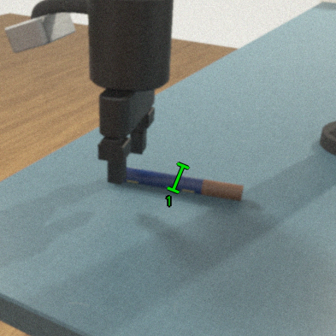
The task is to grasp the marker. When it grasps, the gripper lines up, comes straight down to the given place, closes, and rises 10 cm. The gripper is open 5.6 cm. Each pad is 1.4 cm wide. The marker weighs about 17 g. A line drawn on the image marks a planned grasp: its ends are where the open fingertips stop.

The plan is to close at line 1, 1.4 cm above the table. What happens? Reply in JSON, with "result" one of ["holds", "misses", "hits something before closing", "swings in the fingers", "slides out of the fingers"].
{"result": "slides out of the fingers"}
